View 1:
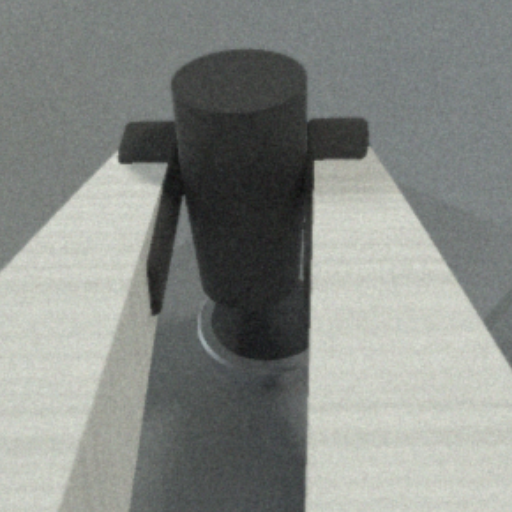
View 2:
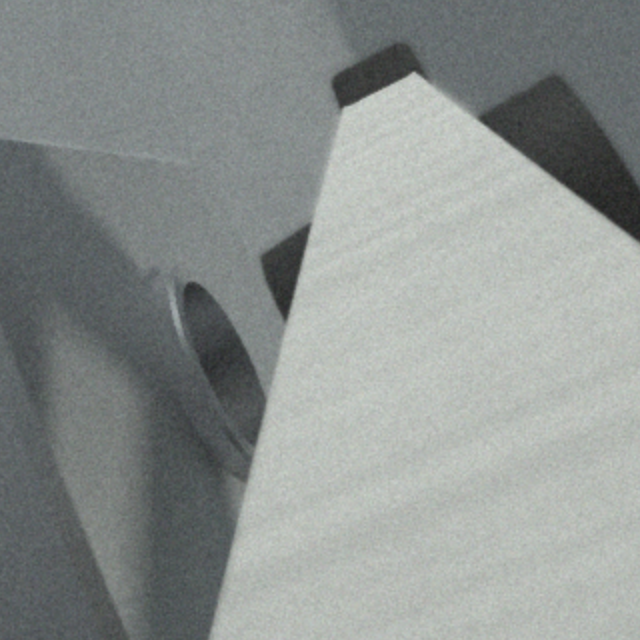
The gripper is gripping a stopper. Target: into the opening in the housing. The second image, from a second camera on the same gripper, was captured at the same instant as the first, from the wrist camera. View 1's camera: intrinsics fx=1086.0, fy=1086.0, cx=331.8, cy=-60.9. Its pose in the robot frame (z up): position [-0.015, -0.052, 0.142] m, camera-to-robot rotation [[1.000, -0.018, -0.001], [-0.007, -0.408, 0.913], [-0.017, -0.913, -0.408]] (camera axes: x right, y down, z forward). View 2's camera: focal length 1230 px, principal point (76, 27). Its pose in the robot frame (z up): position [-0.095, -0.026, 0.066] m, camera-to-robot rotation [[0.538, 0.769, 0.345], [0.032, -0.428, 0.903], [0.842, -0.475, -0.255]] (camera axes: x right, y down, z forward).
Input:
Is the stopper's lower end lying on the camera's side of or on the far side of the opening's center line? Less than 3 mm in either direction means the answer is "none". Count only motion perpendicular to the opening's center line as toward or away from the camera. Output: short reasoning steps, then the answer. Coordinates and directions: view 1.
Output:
View 1: tip at (250, 277), opening at (270, 315)
View 2: tip at (298, 320), opening at (228, 363)
Let g be the gap along the axis, d the offset away from view 1's camera, and s the offset to the right in view 1
s ≈ -2.4 mm
In view 1 it looks 5.0 mm out along the axis: 0.73 g + 0.68 d + 0.01 s = 5.0
In view 2 it looks 7.1 mm out along the axis: 0.96 g + 0.2 d + 0.19 s = 7.1
Solving: g = 8.2 mm, d = -1.4 mm
So: none

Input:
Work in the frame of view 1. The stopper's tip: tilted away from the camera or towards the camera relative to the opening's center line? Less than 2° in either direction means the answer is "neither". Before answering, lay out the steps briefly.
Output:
Tip at (250, 277)
20 mm back along its center line: (243, 145)
If it were straight, that would be at (242, 151)
The difference has a component of 5.9 px away from the camera
At about 4.62 px/mm, that's 5.9 / 4.62 = 1.3 mm
Its tail end leans asin(1.3 / 20) = 4° that way, so its tip points towards the camera
So: towards

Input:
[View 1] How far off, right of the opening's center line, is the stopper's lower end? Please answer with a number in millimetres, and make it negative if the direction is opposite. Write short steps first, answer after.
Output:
Tip at (250, 277), opening at (270, 315)
Gap along the axis ≈ 8.1 mm
Pushed straight in, it lands at (253, 324)
Its miss has a component of 17.5 px left
Scale that way ≈ 7.37 px/mm
Offset = 17.5 / 7.37 = 2.4 mm
So: -2.4
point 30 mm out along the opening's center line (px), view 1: (260, 131)
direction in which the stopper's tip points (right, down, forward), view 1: [0.02, 0.94, 0.35]
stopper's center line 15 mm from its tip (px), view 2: (452, 240)
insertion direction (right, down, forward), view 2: [-0.84, 0.47, 0.25]
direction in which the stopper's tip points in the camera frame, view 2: [-0.84, 0.50, 0.20]
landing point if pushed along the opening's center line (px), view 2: (217, 358)

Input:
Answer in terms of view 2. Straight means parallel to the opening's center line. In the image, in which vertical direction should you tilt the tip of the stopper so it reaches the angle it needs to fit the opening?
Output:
Up

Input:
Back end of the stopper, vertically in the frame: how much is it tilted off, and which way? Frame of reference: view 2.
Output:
2°, up

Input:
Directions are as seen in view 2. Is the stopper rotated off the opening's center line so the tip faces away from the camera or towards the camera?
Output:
towards

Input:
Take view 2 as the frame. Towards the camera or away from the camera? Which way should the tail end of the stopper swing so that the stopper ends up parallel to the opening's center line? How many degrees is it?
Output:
3° towards
